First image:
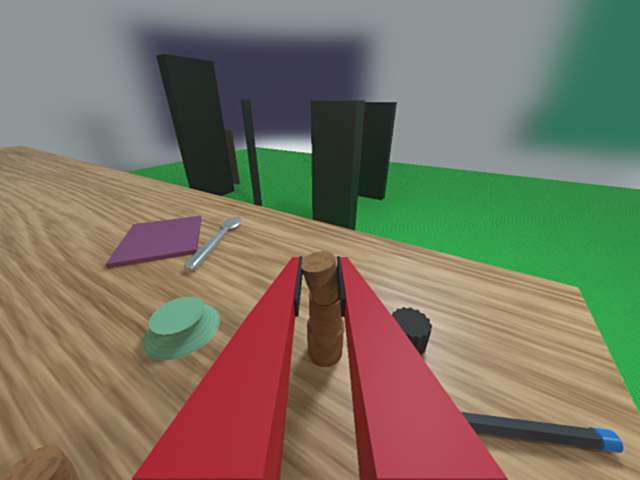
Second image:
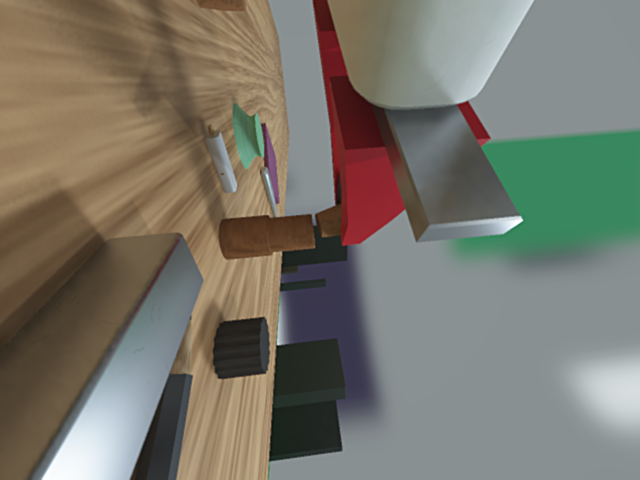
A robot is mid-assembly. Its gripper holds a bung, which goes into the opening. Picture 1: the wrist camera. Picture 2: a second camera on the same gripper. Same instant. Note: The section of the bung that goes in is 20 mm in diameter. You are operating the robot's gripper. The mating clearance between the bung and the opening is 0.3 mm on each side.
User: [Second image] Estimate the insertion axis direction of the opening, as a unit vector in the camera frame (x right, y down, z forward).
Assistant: [-0.99, 0.10, -0.05]
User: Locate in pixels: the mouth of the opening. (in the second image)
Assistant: (313, 230)
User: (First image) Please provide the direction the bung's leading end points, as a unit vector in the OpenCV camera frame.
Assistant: [0.19, 0.87, 0.45]
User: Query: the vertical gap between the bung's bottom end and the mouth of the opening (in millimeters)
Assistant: 4 mm
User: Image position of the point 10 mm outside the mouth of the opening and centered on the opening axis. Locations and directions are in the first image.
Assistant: (326, 282)
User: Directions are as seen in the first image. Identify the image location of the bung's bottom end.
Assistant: (325, 296)
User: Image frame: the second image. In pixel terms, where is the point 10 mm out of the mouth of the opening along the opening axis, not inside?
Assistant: (327, 229)
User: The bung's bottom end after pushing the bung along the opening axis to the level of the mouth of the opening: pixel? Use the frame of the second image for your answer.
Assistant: (312, 226)
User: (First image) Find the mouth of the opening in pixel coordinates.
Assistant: (325, 293)
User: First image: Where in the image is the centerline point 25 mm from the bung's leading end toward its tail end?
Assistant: (318, 264)
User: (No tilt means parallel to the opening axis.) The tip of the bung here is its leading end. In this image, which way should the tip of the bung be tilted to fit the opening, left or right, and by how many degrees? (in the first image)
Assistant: Left, 10.7 degrees
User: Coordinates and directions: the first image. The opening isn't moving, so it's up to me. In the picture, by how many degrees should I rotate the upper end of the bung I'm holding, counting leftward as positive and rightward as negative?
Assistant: -10.7°
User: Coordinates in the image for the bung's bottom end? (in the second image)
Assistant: (318, 225)
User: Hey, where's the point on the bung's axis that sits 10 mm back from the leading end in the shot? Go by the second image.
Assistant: (333, 221)
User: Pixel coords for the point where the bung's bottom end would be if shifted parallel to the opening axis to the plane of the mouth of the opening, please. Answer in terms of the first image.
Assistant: (325, 300)
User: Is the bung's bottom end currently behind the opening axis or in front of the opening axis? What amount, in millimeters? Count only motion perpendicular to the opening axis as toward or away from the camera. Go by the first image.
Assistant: in front, 6 mm
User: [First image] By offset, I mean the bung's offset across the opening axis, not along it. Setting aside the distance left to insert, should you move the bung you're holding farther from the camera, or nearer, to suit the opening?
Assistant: Farther
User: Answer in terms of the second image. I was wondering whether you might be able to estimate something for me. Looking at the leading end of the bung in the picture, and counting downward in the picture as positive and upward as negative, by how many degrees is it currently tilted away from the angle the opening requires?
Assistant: +9.2°
